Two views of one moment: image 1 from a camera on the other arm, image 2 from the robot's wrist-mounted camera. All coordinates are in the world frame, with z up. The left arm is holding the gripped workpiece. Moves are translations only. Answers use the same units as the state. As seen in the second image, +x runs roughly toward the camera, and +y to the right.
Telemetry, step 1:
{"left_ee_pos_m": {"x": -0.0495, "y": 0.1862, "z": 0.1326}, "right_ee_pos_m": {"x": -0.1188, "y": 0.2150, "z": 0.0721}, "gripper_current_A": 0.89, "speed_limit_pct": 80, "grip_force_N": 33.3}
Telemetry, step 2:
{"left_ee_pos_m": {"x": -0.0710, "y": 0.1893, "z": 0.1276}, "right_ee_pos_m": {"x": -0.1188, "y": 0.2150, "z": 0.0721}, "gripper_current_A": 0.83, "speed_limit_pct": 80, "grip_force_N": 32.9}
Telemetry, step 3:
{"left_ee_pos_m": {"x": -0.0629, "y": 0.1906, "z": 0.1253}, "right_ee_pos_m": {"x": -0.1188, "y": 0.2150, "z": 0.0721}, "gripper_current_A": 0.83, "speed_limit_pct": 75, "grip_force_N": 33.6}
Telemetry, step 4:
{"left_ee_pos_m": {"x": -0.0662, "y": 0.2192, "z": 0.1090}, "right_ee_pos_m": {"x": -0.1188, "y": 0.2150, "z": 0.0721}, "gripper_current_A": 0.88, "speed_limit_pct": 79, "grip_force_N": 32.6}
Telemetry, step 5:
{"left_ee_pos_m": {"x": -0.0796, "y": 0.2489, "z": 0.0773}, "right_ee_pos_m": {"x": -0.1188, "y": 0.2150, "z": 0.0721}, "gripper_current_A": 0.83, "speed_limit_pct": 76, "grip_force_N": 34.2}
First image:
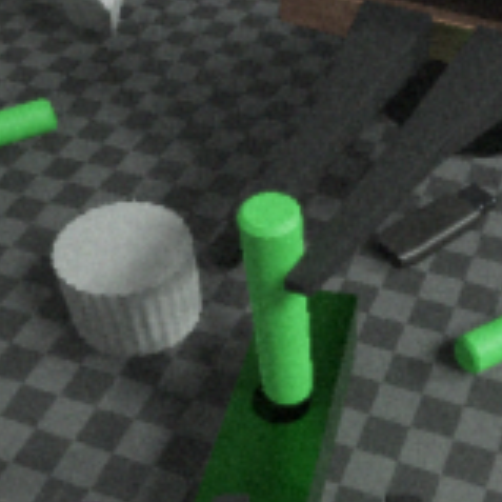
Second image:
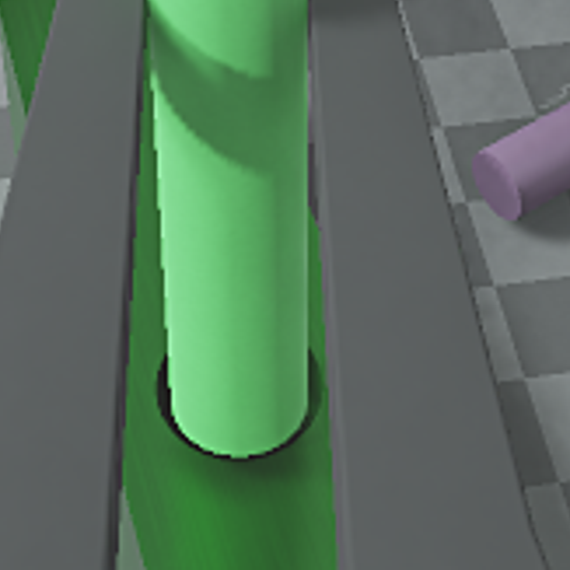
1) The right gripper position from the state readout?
{"x": -0.1188, "y": 0.2150, "z": 0.0721}

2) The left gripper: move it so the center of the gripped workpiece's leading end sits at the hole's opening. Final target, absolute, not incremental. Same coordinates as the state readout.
{"x": -0.0831, "y": 0.2489, "z": 0.0756}
